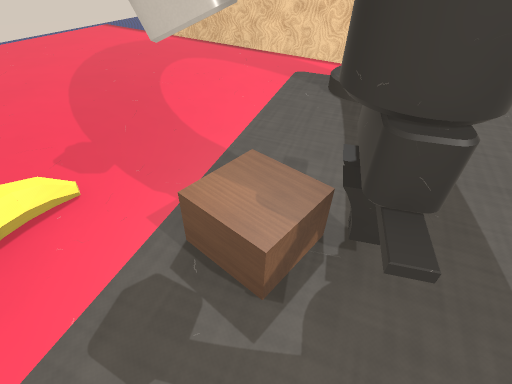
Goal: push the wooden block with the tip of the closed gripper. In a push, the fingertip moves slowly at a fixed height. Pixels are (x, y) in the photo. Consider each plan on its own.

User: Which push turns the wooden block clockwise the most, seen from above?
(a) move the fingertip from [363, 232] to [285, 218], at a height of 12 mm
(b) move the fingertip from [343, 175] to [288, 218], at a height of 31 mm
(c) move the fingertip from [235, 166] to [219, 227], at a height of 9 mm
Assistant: (b)
